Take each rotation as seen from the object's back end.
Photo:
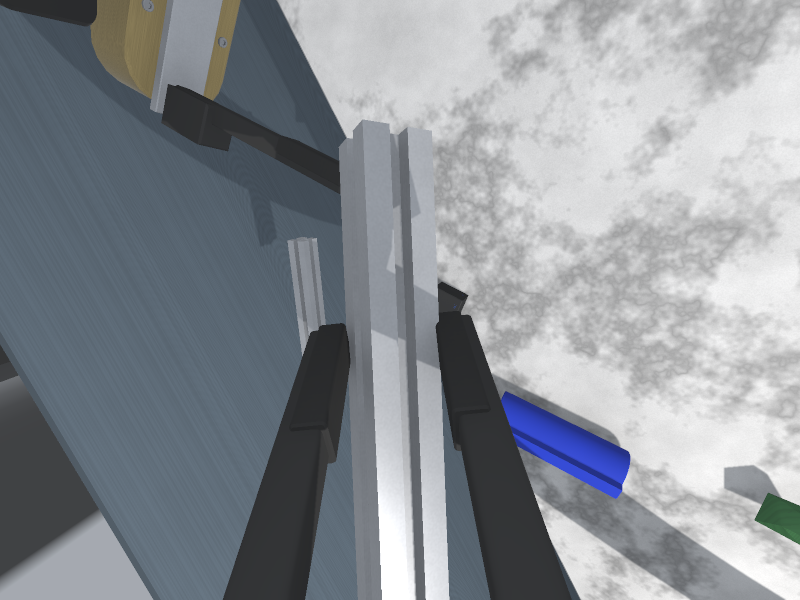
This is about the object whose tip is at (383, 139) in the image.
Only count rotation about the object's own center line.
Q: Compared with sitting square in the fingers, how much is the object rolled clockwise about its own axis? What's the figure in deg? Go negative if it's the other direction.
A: 27.6
